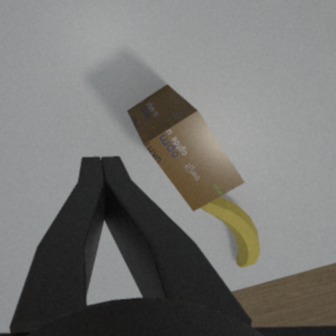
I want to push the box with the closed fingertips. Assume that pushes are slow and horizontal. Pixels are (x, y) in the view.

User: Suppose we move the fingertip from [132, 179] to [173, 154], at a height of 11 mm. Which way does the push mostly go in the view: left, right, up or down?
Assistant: right

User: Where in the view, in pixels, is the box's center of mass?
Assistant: [179, 142]

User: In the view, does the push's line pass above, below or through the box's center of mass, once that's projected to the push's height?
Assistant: Below it

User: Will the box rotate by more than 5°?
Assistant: Yes
